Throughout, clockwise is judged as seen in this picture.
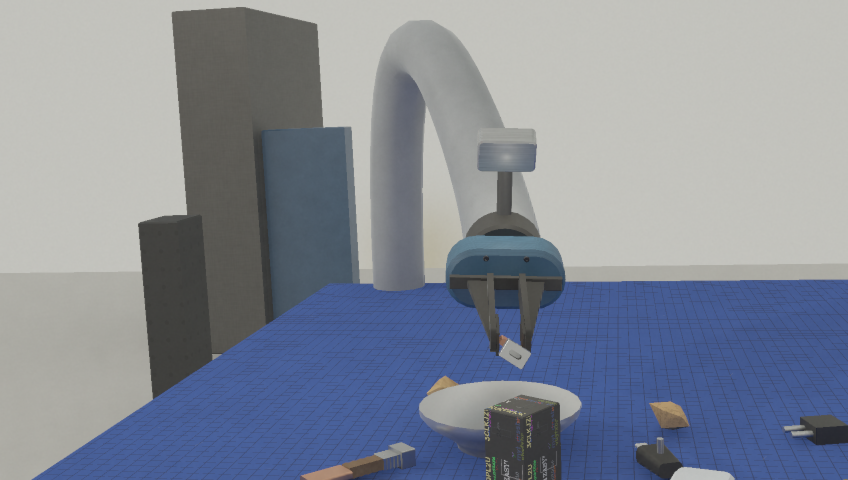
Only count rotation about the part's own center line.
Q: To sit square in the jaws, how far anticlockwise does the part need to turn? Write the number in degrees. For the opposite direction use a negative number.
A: 31
